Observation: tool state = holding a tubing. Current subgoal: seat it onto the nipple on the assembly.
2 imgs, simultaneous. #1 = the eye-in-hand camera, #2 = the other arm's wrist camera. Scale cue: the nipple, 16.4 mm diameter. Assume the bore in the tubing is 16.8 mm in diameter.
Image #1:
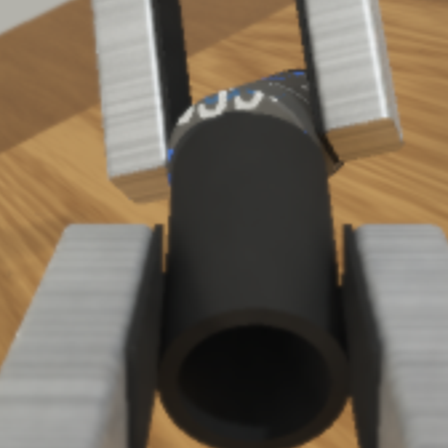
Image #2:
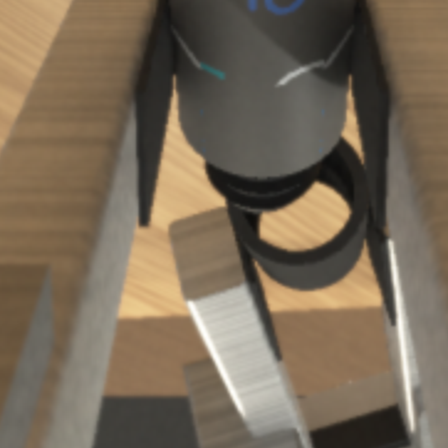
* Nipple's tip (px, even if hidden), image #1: [220, 176]
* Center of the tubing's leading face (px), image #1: [249, 179]
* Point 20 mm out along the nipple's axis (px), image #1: [188, 196]
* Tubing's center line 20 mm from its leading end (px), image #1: [251, 267]
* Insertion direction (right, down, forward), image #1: [0.20, -0.13, 0.97]
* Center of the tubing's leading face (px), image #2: [296, 191]
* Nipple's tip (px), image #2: [262, 175]
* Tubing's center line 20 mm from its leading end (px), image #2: [301, 211]
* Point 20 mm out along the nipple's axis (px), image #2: [262, 255]
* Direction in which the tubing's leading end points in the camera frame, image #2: [-0.07, -0.36, -0.93]
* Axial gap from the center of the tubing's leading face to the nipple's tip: 4.8 mm
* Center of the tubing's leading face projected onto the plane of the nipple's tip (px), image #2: [297, 170]
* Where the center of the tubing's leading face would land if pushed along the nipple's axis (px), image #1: [255, 175]
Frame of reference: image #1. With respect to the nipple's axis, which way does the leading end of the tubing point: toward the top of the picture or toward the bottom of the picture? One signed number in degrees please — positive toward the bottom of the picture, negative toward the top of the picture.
-25
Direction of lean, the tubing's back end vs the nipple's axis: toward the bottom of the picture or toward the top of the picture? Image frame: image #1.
Down
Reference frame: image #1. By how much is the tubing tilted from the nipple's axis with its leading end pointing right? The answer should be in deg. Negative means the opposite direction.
-10
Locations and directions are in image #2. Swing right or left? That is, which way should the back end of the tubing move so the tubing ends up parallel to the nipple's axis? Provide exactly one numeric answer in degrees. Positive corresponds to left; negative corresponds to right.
3
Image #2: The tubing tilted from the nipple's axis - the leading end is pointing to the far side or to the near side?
Near side
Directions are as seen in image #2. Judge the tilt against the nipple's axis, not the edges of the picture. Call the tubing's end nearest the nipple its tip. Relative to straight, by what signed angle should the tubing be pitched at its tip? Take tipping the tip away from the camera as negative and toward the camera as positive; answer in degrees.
-27°
